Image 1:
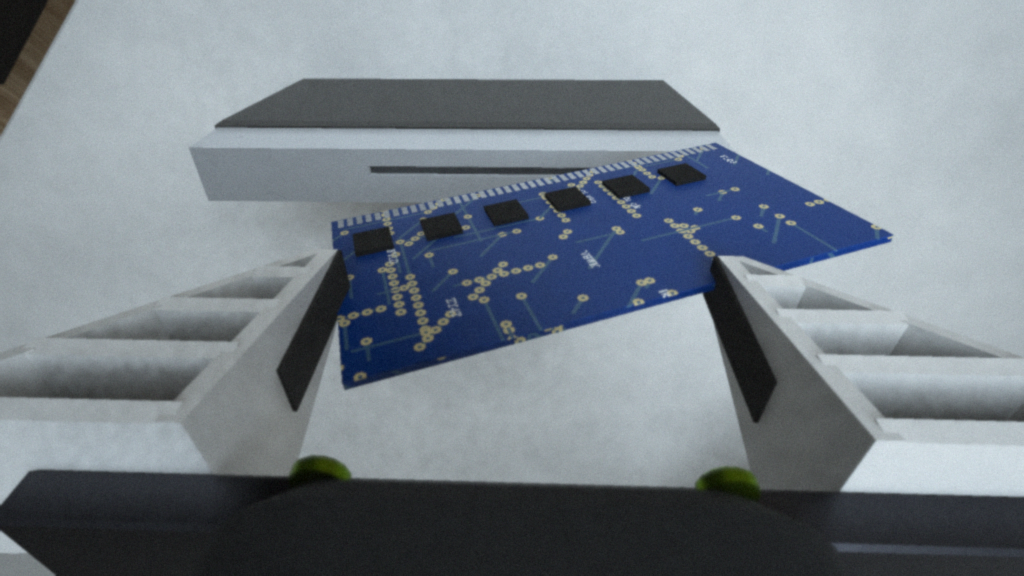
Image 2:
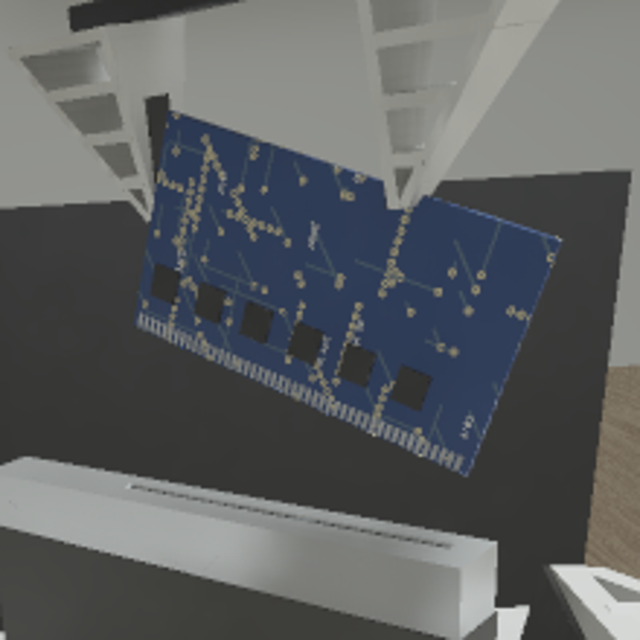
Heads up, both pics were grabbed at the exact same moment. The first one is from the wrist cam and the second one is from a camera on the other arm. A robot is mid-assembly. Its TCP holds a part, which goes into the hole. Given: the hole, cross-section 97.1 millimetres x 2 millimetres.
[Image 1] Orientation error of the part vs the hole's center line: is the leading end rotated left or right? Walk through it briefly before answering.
Leading end at (538, 181)
50 mm back along its center line: (642, 295)
If it were straight, that would be at (544, 312)
The difference has a component of 99.5 px right
At about 6.18 px/mm, that's 99.5 / 6.18 = 16.1 mm
Its rear end leans asin(16.1 / 50) = 19° that way, so its leading end points left
Final answer: Left

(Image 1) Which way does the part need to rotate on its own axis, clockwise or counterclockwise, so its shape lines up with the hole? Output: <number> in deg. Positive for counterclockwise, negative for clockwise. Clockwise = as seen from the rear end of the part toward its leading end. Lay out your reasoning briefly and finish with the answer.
Across its leading end, its midline runs from (343, 222) to (706, 147)
Matched to the hole, that would run from (339, 207) to (703, 160)
So it's rolled about 4° counterclockwise
Final answer: -4

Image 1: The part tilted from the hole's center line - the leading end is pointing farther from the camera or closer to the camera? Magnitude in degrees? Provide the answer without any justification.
0 degrees

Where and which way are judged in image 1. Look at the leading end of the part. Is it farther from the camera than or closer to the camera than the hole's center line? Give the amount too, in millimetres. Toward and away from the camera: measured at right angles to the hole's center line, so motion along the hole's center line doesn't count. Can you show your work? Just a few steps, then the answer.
Image 1: leading end at (538, 181), hole at (535, 172)
Image 2: leading end at (287, 394), hole at (270, 511)
Let g be the gap along the axis, d the offset away from image 1's camera, and s the offset to the right in image 1
s ≈ 0.6 mm
In image 1 it looks 2.3 mm out along the axis: 0.4 g + 0.92 d = 2.3
In image 2 it looks 28.3 mm out along the axis: 0.94 g - 0.29 d - 0.19 s = 28.3
Solving: g = 27.3 mm, d = -9.4 mm
Final answer: 9.4 mm closer

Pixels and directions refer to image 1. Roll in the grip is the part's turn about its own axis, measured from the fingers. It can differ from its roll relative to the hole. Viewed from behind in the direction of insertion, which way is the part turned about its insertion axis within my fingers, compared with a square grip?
Anticlockwise

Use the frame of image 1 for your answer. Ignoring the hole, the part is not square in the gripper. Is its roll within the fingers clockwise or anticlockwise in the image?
Anticlockwise

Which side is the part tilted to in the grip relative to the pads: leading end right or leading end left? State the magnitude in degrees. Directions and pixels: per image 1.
19 degrees left

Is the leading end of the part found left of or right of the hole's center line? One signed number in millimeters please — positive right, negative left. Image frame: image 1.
0.6
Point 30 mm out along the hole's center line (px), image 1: (537, 221)
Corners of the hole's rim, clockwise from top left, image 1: (377, 167), (696, 170), (694, 176), (378, 174)
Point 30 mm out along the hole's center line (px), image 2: (264, 393)
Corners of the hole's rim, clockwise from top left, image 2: (133, 487), (137, 485), (443, 542), (439, 545)
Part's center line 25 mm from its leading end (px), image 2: (314, 294)
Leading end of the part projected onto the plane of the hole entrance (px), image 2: (292, 500)
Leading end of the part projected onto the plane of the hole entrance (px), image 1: (536, 140)

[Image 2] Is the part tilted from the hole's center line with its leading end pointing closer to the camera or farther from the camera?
Farther

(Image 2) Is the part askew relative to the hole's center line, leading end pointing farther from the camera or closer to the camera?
Farther

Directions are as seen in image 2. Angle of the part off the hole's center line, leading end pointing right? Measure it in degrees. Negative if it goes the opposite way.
-16

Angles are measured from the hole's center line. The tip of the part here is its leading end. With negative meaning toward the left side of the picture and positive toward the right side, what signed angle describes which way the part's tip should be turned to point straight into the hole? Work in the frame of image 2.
+16°

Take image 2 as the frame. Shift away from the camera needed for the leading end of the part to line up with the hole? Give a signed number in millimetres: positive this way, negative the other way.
-7.6

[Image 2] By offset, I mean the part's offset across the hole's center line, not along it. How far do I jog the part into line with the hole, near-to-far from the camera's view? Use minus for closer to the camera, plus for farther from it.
-7.6 mm
